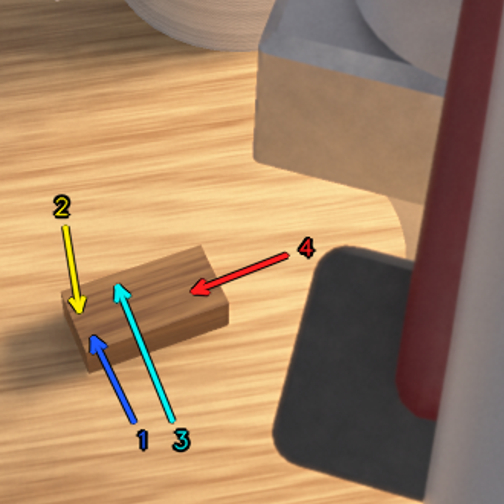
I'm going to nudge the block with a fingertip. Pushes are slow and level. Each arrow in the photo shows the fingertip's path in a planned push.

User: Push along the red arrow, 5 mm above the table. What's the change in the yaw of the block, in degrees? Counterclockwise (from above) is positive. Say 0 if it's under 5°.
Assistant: 0
